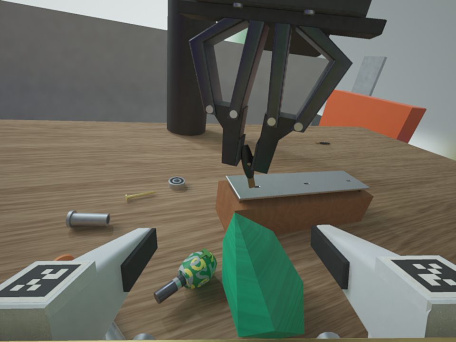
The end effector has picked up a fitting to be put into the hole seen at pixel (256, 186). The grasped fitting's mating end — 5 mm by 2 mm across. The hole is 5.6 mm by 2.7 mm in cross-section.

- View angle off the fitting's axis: 64°
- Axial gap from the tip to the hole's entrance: 9.7 mm
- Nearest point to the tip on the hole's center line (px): (259, 176)
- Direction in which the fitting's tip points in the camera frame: [0.20, 0.91, 0.35]

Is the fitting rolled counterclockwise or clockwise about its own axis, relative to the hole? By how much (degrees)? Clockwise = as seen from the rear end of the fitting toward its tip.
Hard to tell from this view: somewhere between 40° clockwise and 27° counterclockwise. I'd look again from closer, or from another side.
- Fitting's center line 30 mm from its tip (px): (245, 147)

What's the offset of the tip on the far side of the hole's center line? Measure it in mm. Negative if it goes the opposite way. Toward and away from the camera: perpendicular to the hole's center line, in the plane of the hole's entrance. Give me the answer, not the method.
-19.0

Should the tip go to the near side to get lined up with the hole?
No
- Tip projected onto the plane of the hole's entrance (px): (249, 198)

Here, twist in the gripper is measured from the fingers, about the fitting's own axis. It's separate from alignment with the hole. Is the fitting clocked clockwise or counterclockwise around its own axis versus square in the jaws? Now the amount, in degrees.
Unclear from this view: somewhere between 17° counterclockwise and 84° counterclockwise. A closer look or another angle would help.

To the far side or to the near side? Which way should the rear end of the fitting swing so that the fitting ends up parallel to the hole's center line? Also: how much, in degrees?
Near side, 2°

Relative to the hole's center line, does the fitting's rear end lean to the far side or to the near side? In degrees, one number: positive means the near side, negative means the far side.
-2

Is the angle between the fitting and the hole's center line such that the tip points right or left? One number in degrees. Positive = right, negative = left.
20

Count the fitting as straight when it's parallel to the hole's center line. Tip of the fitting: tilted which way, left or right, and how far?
20° to the right
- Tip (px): (252, 187)
